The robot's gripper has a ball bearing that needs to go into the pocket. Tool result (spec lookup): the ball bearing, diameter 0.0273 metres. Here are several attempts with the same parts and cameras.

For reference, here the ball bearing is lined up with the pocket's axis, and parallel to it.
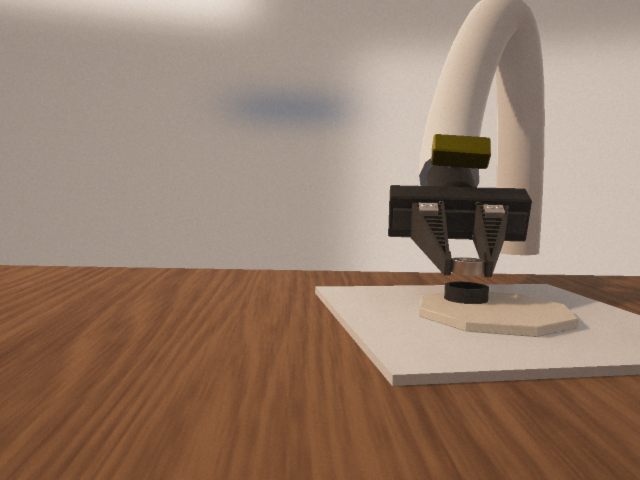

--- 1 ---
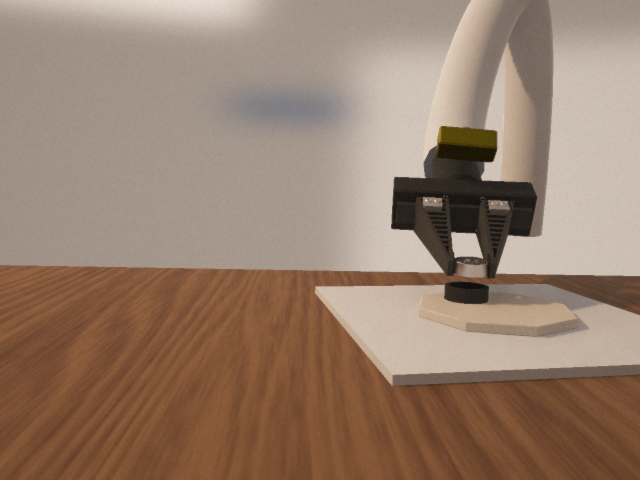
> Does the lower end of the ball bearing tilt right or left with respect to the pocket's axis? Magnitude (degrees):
Left, 1°
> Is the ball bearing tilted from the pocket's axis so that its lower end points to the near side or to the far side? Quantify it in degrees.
Far side, 6°
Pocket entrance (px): (466, 285)
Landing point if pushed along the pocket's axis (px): (469, 285)
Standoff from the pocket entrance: 10.7 mm

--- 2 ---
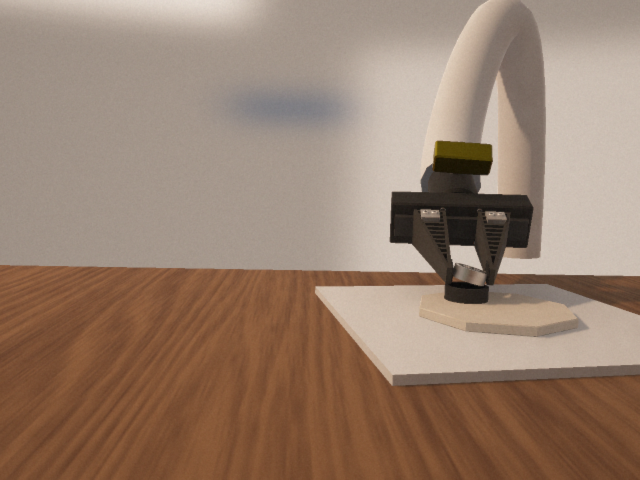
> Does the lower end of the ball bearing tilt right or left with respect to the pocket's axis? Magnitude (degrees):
Left, 15°
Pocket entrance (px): (466, 285)
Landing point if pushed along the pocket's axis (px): (467, 285)
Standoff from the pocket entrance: 4.6 mm

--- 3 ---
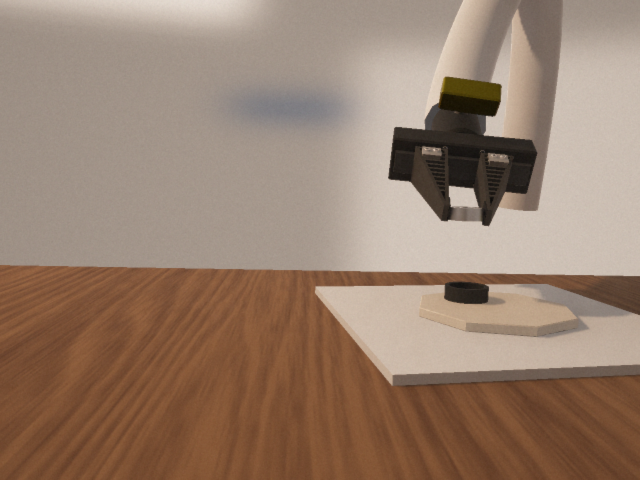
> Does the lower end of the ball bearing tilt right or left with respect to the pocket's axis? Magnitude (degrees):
0°
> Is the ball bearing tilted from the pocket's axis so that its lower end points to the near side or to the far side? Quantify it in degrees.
0°
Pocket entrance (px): (466, 285)
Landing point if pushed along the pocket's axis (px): (462, 285)
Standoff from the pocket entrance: 53.7 mm

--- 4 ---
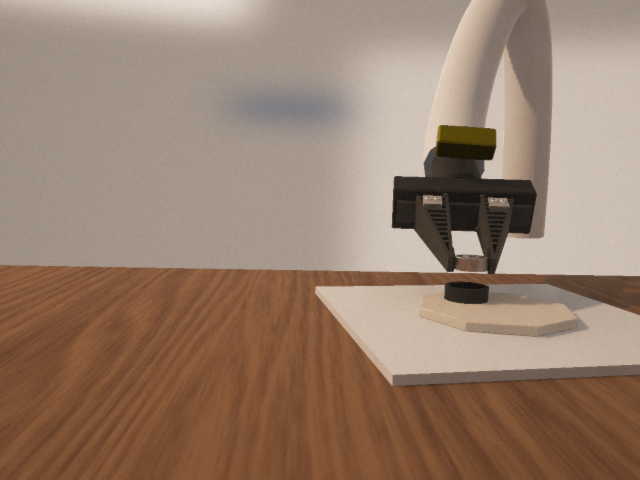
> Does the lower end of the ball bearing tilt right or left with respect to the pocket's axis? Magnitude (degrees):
0°
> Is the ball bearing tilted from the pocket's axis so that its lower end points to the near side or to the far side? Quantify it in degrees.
0°
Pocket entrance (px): (466, 285)
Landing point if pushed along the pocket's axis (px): (469, 285)
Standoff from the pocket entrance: 13.4 mm

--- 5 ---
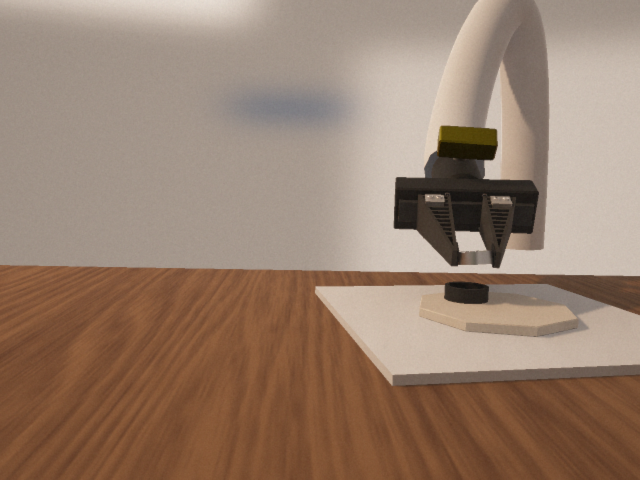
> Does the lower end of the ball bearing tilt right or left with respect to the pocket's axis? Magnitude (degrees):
Right, 6°
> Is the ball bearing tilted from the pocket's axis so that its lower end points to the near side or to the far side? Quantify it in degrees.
Near side, 6°
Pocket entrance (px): (466, 285)
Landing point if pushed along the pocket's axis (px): (474, 286)
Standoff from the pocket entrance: 18.6 mm

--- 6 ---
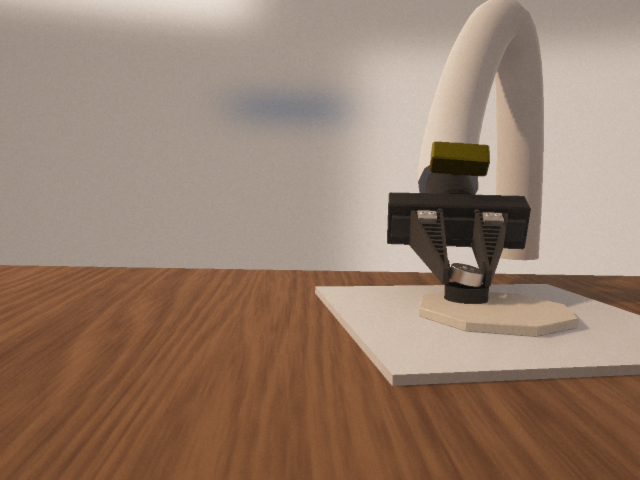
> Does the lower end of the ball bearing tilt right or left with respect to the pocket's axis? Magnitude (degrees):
Left, 11°
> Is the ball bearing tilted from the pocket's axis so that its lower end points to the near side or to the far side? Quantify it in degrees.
Far side, 4°
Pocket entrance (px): (466, 285)
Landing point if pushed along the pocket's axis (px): (464, 285)
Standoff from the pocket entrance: 4.4 mm

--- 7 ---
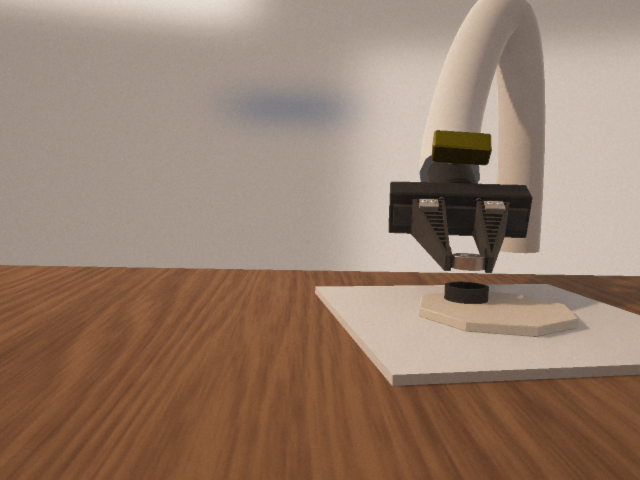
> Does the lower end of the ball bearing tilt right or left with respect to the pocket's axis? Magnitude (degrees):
0°
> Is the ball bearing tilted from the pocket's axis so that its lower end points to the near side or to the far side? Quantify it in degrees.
0°
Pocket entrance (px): (466, 285)
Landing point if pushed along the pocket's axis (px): (466, 285)
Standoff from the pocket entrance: 14.6 mm
